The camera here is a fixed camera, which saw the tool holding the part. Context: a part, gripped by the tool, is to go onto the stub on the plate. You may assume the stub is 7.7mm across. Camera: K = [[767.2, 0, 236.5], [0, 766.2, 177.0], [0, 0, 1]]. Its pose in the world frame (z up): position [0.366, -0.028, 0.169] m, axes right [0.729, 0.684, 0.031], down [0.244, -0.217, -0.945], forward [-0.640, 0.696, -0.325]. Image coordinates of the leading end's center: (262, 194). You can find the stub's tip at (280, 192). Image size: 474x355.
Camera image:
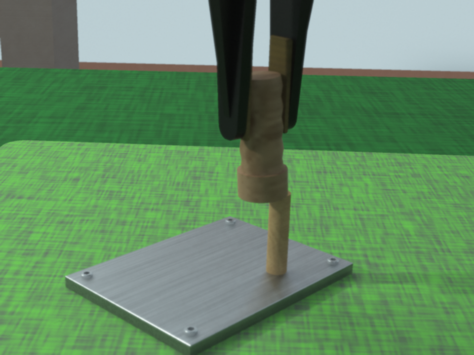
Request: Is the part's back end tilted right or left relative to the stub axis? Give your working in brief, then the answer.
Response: Leading end at (262, 194)
30 mm back along its center line: (260, 111)
If it were straight, that would be at (266, 111)
The difference has a component of 6.1 px left
At about 2.96 px/mm, that's 6.1 / 2.96 = 2.1 mm
Its back end leans asin(2.1 / 30) = 4° that way, so its leading end points right
Final answer: left
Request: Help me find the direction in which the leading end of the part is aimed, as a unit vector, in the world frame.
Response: [0.04, 0.06, -1.00]
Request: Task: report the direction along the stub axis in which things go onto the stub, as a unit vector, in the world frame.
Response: [0.00, 0.00, -1.00]
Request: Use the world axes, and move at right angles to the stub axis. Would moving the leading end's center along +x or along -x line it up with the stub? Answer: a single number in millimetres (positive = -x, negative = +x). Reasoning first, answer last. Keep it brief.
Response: Move right ≈ 6.2 mm, along [0.77, 0.64, 0.00]
Move to the far side ≈ 6.7 mm, along [-0.64, 0.77, 0.00]
x: 6.2 × 0.77 + 6.7 × -0.64 = 0.5 mm
Final answer: -0.5
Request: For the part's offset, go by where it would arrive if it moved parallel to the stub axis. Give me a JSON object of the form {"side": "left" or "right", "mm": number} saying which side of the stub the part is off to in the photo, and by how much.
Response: {"side": "left", "mm": 6.2}
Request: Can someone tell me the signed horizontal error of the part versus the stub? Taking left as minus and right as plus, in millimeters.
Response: -6.2 mm
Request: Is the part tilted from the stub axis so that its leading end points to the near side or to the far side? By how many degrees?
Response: 1 deg to the far side
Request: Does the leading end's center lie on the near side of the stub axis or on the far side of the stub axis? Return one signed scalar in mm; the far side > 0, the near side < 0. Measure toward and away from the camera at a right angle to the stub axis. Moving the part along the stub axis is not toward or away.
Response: -6.7
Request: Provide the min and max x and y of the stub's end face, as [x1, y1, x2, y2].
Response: [269, 189, 291, 196]
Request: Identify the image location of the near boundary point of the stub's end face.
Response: (280, 196)
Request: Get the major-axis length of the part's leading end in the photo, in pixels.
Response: 50
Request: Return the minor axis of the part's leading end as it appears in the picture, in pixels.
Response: 18
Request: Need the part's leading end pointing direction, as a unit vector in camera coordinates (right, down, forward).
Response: [0.04, 0.94, 0.34]
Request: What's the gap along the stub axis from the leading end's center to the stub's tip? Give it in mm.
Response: 1.5 mm
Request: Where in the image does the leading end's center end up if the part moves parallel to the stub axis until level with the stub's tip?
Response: (262, 198)
